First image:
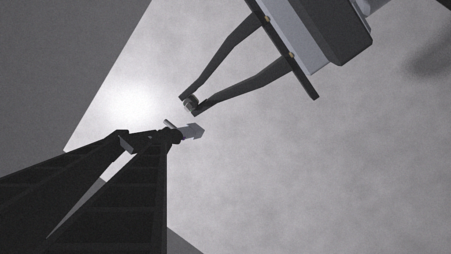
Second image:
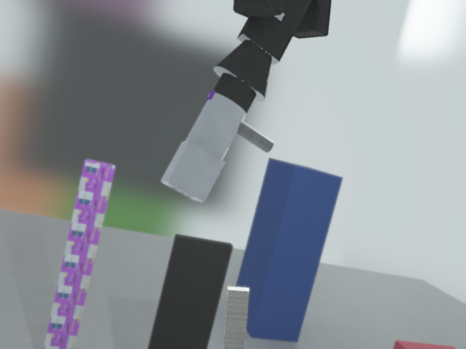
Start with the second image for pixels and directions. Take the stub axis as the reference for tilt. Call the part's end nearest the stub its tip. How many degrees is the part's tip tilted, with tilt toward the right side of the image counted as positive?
-23°

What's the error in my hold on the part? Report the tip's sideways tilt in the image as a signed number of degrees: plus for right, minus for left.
-23°

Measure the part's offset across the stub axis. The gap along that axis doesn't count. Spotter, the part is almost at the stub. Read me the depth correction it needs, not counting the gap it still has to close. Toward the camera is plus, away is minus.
-1.2 mm

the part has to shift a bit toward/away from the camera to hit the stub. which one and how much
away, 1.2 mm

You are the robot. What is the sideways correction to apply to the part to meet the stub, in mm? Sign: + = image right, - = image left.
+15.2 mm

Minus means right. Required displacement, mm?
-15.2 mm

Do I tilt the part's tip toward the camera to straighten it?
No.
